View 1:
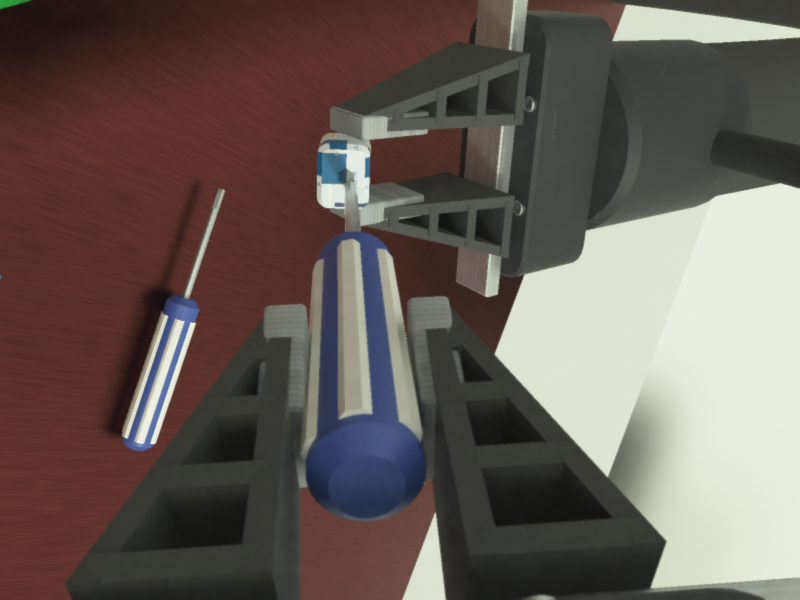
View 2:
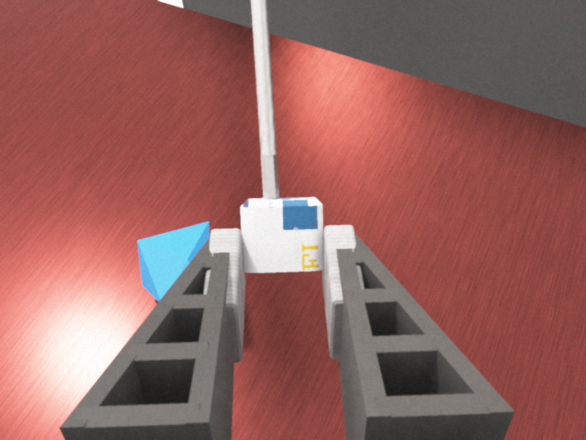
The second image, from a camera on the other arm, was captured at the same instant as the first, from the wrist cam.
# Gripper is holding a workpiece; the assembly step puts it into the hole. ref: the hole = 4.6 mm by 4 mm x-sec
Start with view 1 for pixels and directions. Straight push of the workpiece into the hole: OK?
Not yet. Tilt the workpiece's tail end 2 deg left, pivoting on its tip. Turn it 4 deg clockwise, as seen from its tail end. Move the workpiece 1.2 mm left and 2.6 mm up in the image. Then slide it straight in.
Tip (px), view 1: (350, 186)
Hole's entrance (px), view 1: (345, 177)
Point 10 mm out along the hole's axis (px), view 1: (344, 186)
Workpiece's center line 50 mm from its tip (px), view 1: (353, 250)
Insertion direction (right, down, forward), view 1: [-0.03, -0.39, 0.92]
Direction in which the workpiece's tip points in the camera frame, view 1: [-0.07, -0.42, 0.91]
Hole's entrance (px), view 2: (282, 199)
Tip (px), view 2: (271, 198)
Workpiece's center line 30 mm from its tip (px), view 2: (263, 65)
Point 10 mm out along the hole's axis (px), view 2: (281, 155)
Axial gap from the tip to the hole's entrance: 0.2 mm
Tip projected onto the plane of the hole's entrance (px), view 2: (271, 199)
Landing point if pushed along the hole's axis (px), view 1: (350, 186)
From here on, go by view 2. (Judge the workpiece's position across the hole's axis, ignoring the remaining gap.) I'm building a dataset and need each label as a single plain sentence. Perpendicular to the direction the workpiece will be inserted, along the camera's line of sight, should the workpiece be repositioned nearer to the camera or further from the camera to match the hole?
It should be repositioned further from the camera.
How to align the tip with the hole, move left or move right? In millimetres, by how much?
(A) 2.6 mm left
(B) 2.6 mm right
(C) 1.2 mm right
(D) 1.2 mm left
B
